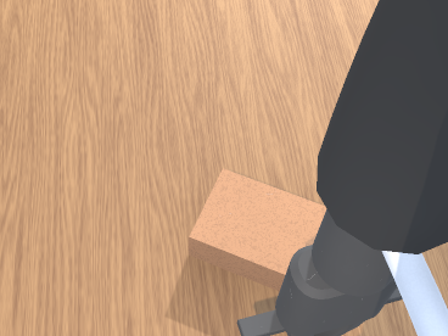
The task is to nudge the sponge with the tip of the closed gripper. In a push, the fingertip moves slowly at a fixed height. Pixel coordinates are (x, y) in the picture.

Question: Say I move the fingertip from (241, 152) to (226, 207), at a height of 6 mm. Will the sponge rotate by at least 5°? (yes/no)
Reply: yes

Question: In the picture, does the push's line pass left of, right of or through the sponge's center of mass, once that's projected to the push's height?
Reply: Left of it

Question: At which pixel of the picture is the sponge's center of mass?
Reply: (267, 235)

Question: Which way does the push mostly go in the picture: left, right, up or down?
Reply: down
